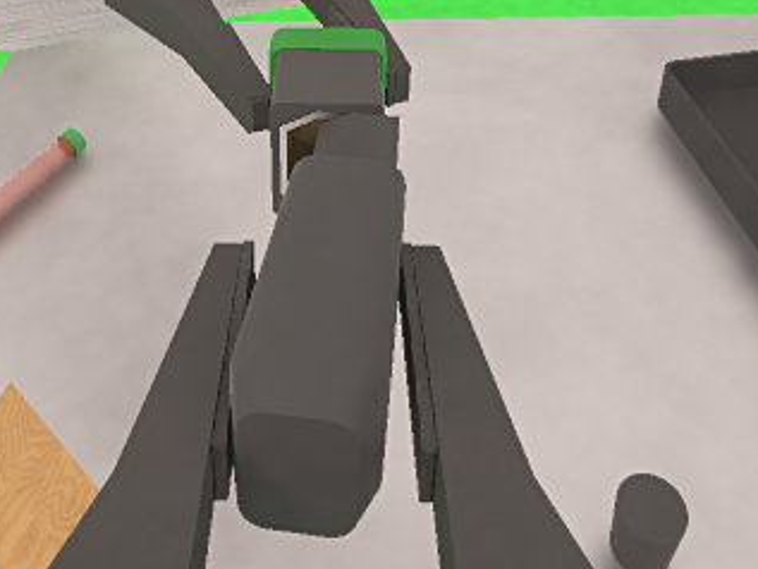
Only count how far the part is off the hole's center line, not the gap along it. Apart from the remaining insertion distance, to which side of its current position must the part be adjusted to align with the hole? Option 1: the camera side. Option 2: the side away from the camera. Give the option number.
2
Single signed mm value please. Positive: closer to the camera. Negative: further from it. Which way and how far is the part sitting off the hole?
3.3
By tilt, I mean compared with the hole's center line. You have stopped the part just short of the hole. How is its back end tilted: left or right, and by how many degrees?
Left, 7°
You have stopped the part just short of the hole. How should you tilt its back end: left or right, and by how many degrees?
Right, 7°
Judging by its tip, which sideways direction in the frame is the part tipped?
Right
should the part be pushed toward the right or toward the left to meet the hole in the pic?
toward the left
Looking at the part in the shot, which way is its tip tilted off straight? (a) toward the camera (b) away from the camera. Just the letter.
b
